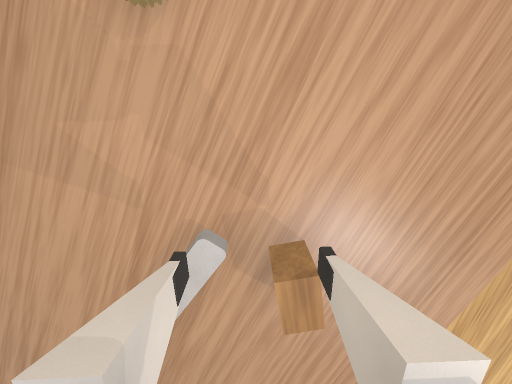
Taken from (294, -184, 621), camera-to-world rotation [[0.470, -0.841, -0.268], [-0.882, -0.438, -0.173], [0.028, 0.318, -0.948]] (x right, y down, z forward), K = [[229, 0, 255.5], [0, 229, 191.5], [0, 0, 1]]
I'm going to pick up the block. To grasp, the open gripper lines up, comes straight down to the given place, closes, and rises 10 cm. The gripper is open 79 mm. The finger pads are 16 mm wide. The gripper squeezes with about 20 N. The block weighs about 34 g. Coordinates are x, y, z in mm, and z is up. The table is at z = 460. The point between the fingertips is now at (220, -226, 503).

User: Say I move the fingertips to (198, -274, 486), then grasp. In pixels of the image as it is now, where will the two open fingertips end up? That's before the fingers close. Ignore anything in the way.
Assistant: (243, 298) and (350, 294)

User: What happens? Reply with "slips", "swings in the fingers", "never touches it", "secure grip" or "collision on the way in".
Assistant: secure grip
